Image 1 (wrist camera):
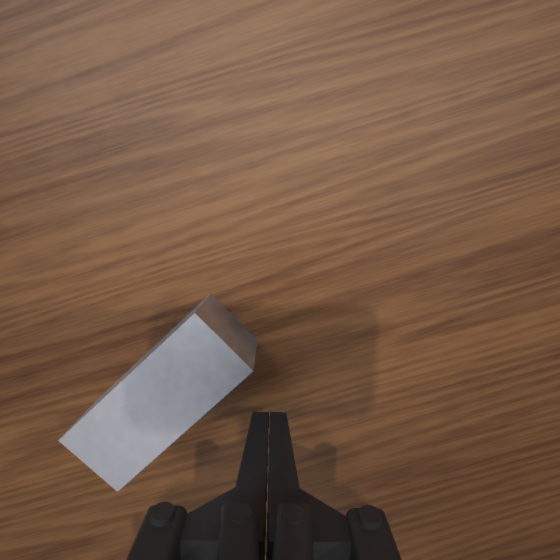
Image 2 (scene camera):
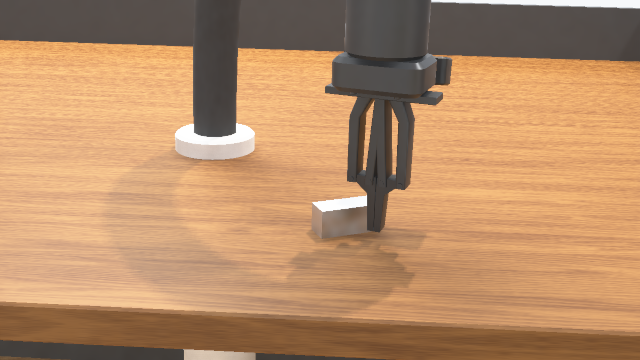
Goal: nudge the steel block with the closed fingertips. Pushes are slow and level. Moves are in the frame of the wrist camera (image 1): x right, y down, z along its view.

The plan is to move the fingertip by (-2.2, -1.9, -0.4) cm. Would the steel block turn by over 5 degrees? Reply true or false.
true
